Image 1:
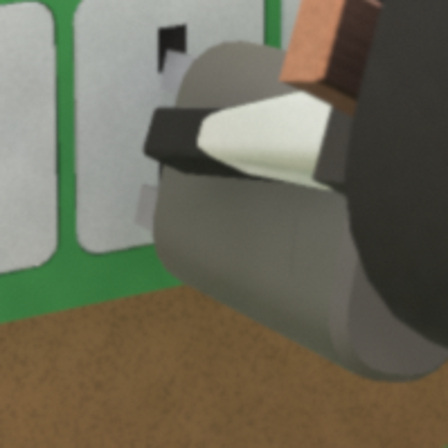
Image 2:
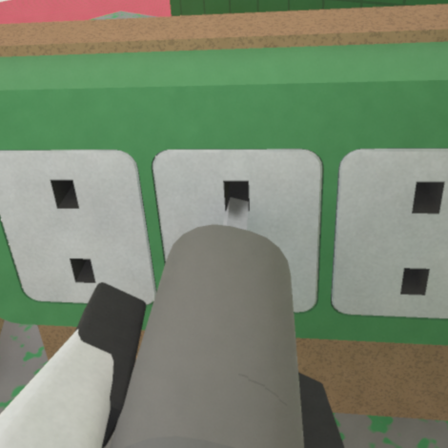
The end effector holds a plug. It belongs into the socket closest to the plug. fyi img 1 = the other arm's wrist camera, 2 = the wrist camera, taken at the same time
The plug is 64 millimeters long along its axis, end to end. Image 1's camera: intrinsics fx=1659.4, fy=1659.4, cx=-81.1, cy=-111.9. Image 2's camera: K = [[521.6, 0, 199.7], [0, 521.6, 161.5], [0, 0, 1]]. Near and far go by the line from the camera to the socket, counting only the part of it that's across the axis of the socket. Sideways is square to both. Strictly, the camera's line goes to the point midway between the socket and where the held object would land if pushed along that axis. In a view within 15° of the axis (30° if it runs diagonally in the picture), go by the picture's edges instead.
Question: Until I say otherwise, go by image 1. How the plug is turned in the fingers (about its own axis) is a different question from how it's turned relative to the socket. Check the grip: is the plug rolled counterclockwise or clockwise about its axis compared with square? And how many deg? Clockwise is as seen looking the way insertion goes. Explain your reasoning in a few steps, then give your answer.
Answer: Across its tip, its midline runs from (142, 223) to (176, 51)
Square in the fingers, that would run from (125, 218) to (193, 56)
So it's rolled about 14° counterclockwise
=> counterclockwise, 14 degrees

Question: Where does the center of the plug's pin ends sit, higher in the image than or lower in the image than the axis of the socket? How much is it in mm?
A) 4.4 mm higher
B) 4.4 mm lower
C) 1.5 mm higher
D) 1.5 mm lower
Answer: B

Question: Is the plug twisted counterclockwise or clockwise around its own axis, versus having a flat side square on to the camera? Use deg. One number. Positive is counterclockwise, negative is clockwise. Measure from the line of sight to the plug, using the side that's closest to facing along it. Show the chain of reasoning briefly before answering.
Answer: Across its tip, its midline runs from (142, 223) to (176, 51)
Square to the camera, that would run from (128, 219) to (190, 55)
So it's rolled about 11° counterclockwise
=> 11

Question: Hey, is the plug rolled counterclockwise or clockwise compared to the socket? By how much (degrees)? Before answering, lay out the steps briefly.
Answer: Across its tip, its midline runs from (142, 223) to (176, 51)
Matched to the socket, that would run from (164, 222) to (154, 51)
So it's rolled about 16° clockwise
=> clockwise, 16 degrees
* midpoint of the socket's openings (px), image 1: (172, 113)
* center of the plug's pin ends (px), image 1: (159, 137)
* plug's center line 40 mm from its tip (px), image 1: (309, 196)
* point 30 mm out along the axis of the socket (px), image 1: (277, 172)
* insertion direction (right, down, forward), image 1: [-0.37, -0.17, 0.91]
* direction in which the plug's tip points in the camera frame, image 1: [-0.39, -0.07, 0.92]
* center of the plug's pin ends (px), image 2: (223, 252)
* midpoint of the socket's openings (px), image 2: (238, 237)
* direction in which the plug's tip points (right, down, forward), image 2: [0.11, -0.40, 0.91]
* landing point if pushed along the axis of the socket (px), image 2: (224, 248)
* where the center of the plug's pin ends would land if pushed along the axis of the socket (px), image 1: (154, 134)
